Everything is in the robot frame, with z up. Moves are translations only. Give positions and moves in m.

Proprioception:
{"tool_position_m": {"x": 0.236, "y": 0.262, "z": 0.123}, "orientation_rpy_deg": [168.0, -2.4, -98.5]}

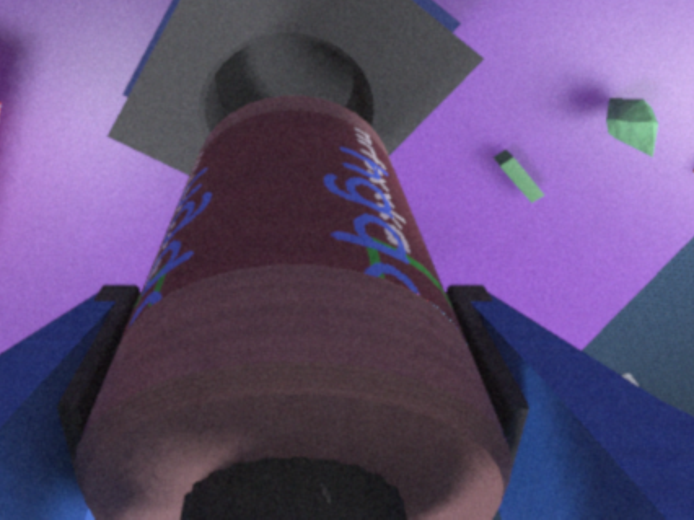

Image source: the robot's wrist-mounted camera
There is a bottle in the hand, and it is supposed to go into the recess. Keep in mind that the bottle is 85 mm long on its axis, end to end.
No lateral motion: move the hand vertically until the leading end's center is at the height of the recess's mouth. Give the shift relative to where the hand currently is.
{"x": 0.000, "y": 0.000, "z": -0.030}
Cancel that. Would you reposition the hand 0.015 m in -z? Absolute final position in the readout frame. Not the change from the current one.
{"x": 0.236, "y": 0.262, "z": 0.108}
